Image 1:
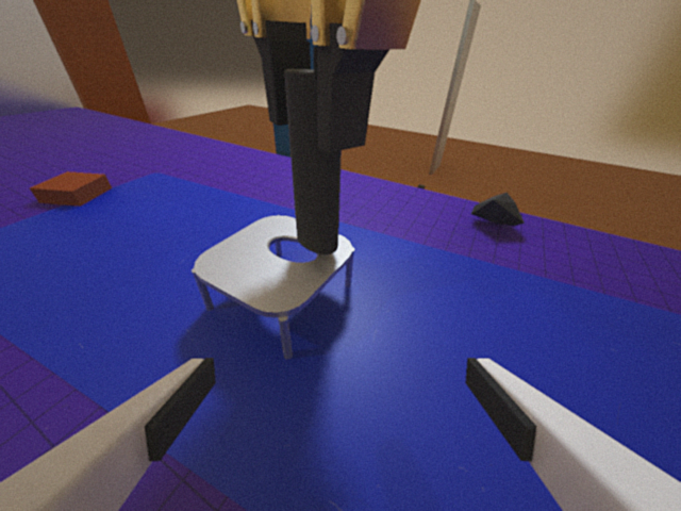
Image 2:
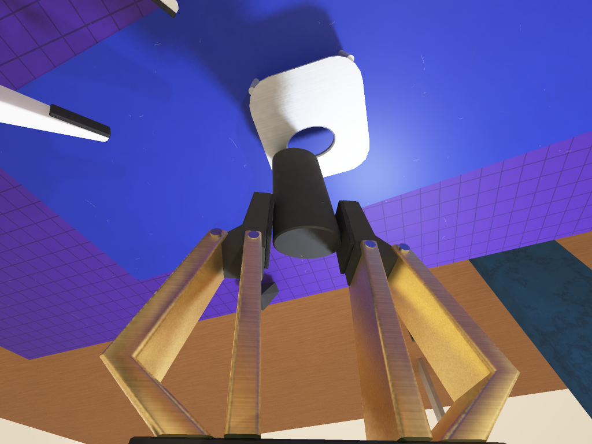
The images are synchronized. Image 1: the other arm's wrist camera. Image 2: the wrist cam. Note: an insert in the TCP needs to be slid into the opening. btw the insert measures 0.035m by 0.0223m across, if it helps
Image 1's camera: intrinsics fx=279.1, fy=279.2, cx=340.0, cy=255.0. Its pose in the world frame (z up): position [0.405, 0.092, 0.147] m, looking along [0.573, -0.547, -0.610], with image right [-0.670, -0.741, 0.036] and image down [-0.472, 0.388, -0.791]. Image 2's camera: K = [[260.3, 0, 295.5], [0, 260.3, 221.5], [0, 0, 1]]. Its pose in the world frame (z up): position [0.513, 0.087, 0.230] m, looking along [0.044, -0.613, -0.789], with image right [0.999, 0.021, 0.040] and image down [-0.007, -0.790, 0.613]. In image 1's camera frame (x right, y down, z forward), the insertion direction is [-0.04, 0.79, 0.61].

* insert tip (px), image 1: (317, 241)
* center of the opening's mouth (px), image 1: (292, 248)
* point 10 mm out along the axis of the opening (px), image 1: (291, 235)
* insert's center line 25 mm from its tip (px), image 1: (316, 205)
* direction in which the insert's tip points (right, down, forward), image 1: [-0.03, 0.81, 0.58]
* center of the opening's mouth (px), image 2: (310, 143)
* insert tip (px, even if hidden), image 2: (295, 161)
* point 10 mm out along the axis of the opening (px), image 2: (312, 148)
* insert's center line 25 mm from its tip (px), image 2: (297, 177)
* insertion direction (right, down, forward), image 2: [-0.04, -0.61, 0.79]
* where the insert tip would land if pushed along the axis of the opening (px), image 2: (295, 157)
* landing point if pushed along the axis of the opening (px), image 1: (317, 249)

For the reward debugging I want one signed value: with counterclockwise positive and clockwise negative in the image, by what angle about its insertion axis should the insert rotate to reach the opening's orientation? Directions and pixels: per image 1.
22.5°

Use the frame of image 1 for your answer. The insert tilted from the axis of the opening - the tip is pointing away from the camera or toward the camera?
toward

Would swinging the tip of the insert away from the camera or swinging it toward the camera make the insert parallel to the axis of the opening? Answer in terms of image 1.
away

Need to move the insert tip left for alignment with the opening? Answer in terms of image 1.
yes

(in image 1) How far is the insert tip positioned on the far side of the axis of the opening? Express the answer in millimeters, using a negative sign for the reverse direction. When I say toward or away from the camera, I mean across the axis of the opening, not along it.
-3

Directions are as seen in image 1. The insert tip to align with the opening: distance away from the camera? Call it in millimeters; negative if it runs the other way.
3

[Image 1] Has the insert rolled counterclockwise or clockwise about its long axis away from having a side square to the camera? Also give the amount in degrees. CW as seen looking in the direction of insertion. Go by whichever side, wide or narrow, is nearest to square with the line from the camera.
32.0 degrees counterclockwise
